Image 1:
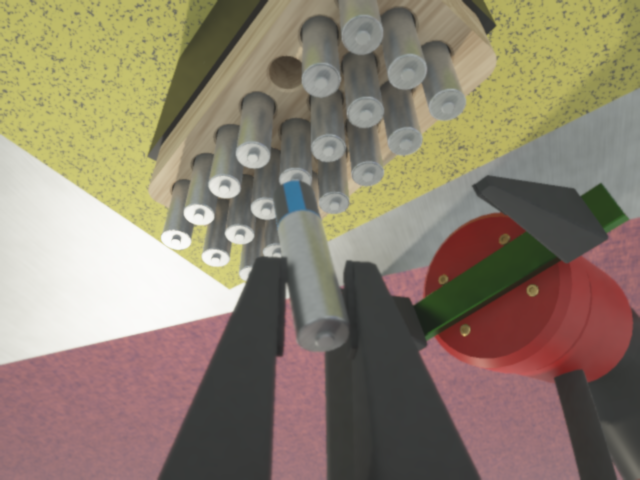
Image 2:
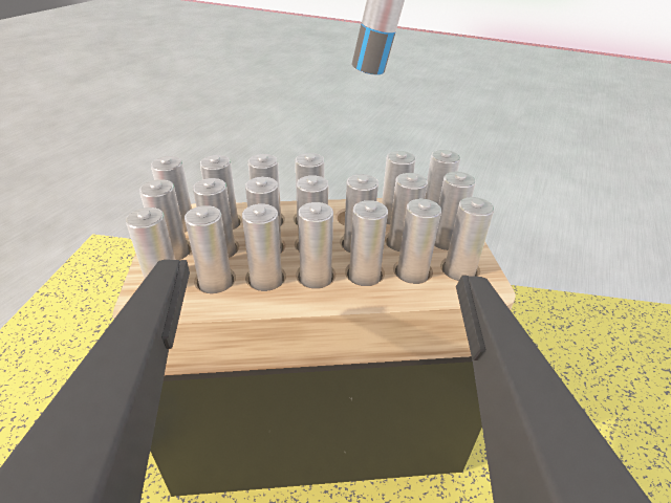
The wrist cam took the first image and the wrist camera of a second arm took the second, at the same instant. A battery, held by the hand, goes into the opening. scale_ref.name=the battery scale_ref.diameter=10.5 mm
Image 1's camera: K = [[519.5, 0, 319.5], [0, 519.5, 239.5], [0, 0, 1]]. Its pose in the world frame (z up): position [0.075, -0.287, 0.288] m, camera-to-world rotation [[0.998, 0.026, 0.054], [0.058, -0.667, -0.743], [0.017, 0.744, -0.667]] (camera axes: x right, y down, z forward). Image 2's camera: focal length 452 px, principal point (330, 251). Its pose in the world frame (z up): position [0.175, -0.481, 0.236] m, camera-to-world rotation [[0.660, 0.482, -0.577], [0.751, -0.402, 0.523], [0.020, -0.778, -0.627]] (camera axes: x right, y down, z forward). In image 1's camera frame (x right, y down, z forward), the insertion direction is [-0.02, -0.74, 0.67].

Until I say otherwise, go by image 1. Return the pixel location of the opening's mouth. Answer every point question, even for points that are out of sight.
(287, 74)
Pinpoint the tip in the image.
(293, 196)
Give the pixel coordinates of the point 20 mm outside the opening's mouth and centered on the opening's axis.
(285, 109)
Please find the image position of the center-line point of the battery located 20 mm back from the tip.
(305, 250)
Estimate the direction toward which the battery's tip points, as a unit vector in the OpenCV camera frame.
[-0.17, -0.65, 0.74]
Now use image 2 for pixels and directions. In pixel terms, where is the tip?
(367, 68)
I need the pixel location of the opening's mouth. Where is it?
(352, 217)
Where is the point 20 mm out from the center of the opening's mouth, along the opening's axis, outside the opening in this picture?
(355, 171)
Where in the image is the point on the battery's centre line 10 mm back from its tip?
(376, 34)
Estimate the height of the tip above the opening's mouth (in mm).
57
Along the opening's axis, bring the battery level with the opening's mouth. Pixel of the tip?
(357, 220)
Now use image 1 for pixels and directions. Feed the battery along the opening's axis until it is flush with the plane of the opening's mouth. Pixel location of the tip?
(296, 75)
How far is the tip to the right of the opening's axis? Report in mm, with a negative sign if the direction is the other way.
3
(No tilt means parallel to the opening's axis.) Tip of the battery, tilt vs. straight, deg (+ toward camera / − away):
-7°
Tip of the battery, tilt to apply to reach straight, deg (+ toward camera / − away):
7°
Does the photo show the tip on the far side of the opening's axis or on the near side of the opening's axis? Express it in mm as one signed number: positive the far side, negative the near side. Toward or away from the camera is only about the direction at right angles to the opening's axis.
0
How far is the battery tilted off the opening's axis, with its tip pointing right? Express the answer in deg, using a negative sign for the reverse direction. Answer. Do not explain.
-8
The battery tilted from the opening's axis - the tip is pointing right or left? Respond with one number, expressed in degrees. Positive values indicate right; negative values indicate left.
-8
